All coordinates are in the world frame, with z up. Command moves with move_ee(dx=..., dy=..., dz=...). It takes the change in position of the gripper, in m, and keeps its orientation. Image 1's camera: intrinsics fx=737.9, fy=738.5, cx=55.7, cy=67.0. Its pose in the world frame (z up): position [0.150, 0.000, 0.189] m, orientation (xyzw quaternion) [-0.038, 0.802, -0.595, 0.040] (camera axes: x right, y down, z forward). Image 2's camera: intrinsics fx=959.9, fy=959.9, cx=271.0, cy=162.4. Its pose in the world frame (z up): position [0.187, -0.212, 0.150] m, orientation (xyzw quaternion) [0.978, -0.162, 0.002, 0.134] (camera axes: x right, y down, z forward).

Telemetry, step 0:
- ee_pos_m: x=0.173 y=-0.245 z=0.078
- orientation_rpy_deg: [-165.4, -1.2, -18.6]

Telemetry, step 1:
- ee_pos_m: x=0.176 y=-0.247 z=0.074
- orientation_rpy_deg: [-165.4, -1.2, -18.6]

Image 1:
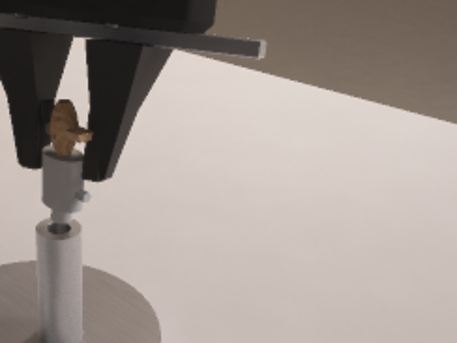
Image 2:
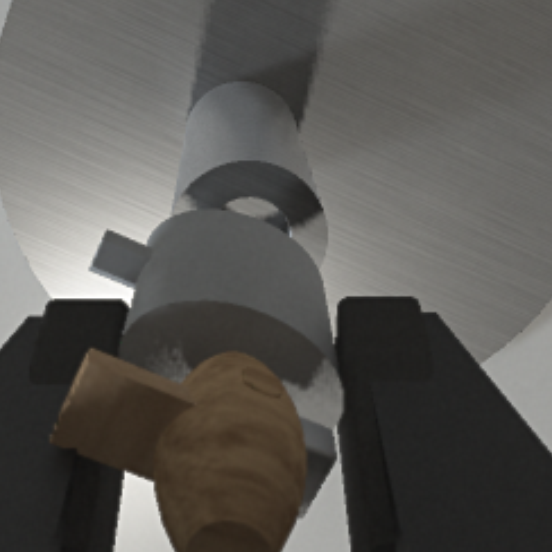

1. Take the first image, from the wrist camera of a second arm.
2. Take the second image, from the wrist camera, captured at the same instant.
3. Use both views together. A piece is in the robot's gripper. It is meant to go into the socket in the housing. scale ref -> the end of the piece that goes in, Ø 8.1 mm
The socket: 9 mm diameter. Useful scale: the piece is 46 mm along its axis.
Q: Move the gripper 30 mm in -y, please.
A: move_ee(dx=0.000, dy=-0.030, dz=0.000)

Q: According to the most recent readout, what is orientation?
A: [-165.4, -1.2, -18.6]
